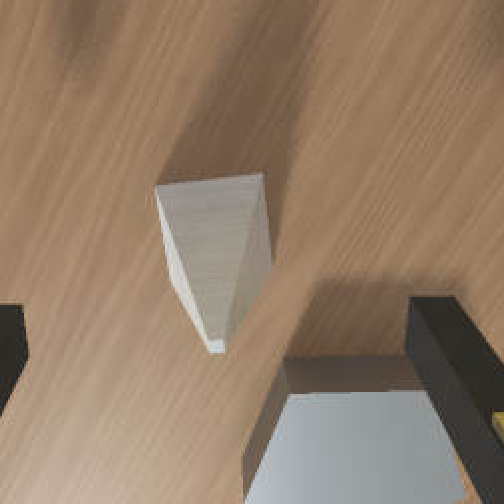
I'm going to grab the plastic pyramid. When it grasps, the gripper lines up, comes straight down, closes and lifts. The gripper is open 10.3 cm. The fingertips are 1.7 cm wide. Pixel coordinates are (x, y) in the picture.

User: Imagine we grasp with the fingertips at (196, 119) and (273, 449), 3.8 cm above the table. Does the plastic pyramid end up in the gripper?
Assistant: Yes.
